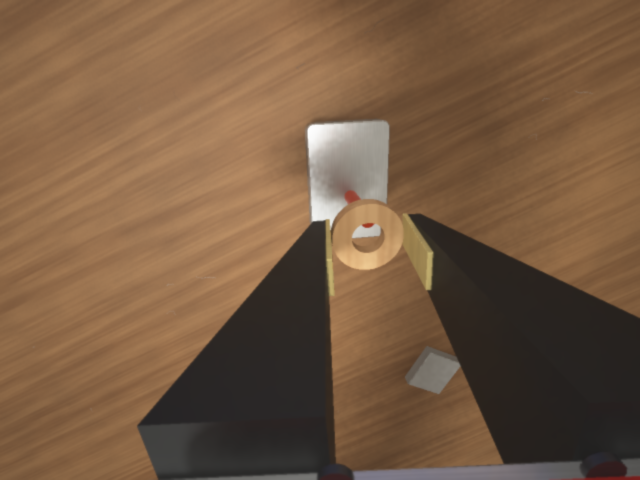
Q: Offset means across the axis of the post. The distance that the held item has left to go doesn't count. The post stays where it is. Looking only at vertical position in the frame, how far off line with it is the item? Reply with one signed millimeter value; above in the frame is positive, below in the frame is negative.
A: -3 mm

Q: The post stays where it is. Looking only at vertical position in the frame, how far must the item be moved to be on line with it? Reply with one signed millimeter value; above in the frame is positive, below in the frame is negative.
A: +3 mm

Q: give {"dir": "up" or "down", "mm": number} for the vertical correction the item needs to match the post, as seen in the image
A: {"dir": "up", "mm": 3}

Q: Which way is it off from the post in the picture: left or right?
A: Left

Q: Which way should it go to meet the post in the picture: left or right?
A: Right

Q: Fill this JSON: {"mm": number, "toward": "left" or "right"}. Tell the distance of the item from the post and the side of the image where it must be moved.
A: {"mm": 3, "toward": "right"}
